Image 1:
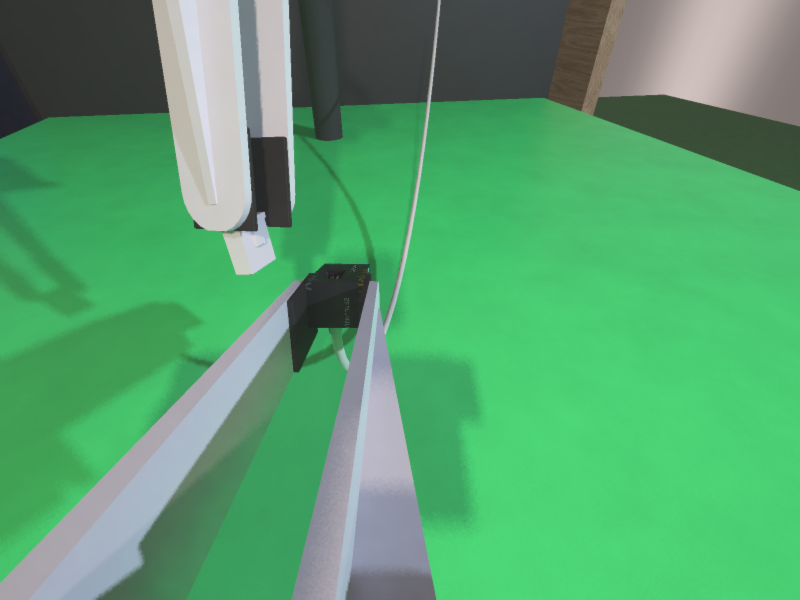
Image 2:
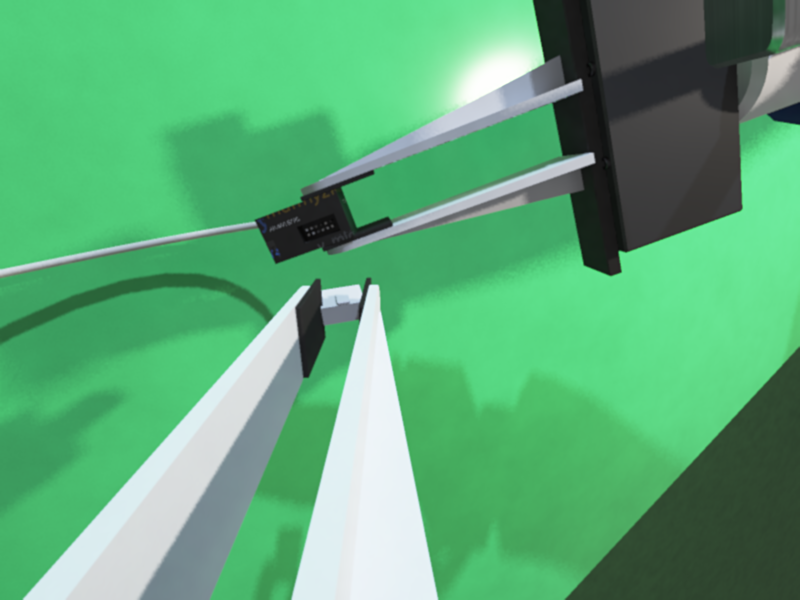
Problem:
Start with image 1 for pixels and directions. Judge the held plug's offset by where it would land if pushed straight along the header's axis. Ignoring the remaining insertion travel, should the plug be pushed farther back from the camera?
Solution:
No.

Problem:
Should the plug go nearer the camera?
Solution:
Yes

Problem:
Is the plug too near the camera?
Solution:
No

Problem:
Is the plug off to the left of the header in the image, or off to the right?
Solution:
It's off to the left.

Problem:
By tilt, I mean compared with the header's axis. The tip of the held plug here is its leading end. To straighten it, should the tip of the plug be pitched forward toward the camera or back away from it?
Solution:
The tip should be pitched forward toward the camera.

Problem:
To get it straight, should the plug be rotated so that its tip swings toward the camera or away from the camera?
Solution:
Toward the camera

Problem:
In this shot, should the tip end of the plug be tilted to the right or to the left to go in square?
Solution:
It should be tilted to the left.
